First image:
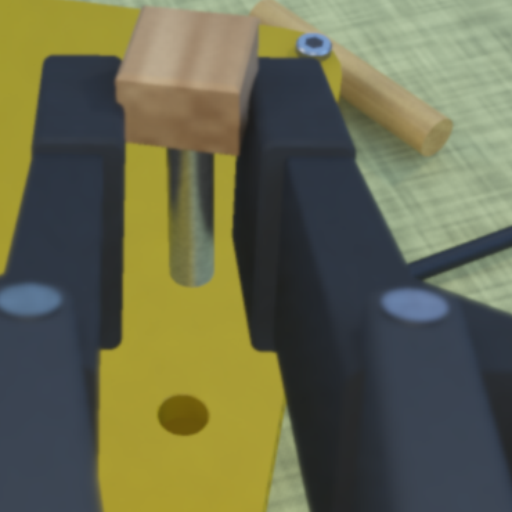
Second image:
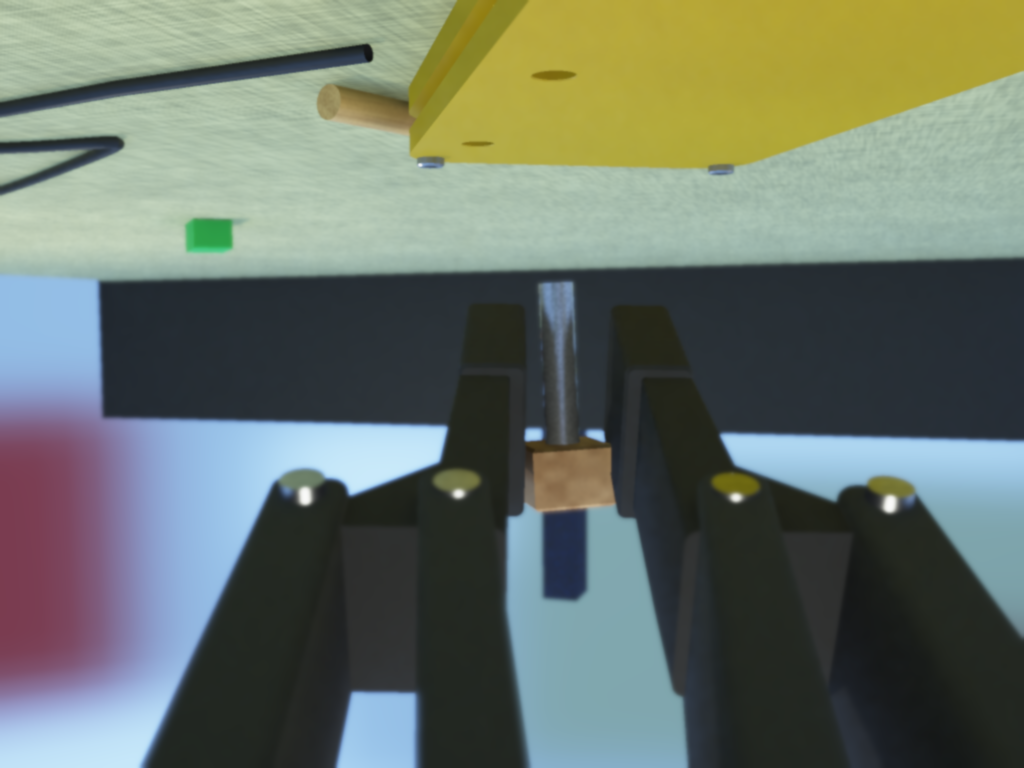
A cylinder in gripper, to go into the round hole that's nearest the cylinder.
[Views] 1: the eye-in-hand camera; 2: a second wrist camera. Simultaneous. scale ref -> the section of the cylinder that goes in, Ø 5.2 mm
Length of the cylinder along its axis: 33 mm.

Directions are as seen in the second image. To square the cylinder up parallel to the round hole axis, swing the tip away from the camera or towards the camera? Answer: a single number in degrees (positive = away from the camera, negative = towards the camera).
0
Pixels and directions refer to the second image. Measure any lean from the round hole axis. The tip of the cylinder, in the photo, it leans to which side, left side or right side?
left
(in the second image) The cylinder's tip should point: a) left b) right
b
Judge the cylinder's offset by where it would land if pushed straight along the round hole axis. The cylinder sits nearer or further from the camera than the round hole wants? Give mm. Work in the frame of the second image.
Nearer, 3 mm.
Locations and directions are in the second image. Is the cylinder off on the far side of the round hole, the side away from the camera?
No
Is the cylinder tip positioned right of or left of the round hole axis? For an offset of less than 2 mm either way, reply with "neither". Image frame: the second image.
neither
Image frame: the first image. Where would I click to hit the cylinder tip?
[191, 270]
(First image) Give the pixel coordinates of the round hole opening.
[183, 414]
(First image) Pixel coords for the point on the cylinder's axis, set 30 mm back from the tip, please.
[189, 67]
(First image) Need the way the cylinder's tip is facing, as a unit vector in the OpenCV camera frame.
[0.05, 0.74, 0.67]
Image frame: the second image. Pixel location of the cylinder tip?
[555, 283]
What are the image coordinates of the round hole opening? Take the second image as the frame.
[554, 76]
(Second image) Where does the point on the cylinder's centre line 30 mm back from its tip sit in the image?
[564, 482]
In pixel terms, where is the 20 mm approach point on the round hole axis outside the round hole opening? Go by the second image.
[555, 210]
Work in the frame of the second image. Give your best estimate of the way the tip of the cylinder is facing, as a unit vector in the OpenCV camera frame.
[-0.05, -1.00, -0.06]
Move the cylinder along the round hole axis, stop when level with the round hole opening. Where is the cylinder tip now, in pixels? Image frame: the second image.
[554, 70]
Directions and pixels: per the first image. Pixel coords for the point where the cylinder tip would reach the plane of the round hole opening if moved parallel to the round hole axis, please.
[184, 434]
